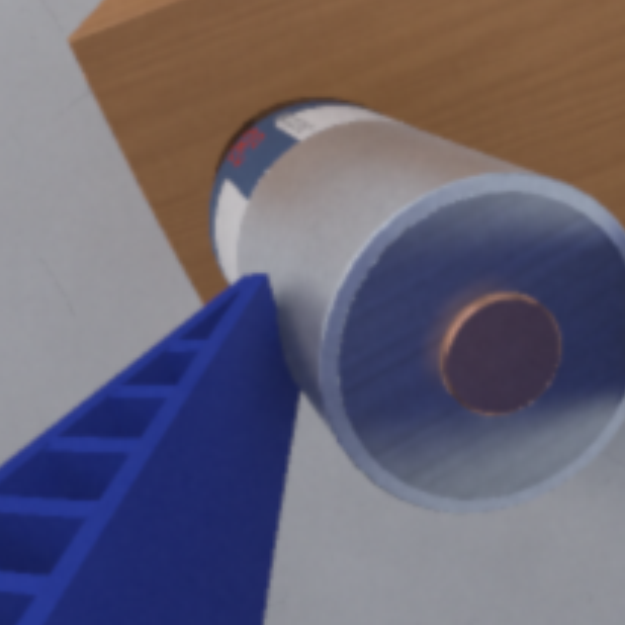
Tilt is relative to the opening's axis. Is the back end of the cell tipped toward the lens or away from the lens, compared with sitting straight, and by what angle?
Toward the lens, 19.3°
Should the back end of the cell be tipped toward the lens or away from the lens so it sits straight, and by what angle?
Away from the lens, 19.3°
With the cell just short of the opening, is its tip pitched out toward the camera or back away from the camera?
Back away from the camera
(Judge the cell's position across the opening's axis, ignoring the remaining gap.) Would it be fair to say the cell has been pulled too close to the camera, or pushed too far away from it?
pulled
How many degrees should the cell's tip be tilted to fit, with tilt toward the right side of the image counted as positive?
16.4°
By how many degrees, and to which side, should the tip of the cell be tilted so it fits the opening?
16.4° to the right
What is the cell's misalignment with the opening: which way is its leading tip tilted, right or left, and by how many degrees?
Left, 16.4 degrees
